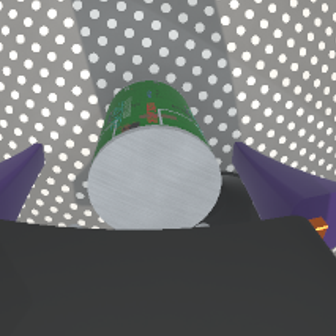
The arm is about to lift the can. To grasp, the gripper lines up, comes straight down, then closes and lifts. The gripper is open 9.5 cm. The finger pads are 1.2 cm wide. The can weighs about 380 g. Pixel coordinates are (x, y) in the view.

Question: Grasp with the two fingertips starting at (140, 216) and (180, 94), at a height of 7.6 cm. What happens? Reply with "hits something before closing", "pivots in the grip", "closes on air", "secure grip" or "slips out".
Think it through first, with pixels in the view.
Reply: Way in: clear.
The fingers overlap it by 3.4 cm from their tips.
Width at the pads: 7.3 cm
Once gripped, the pads press on it head-on.
Weight: about 380 g
Center of mass: (150, 146), 0.5 cm horizontally from the middle of where it's gripped
The pads can hold that.
Answer: secure grip
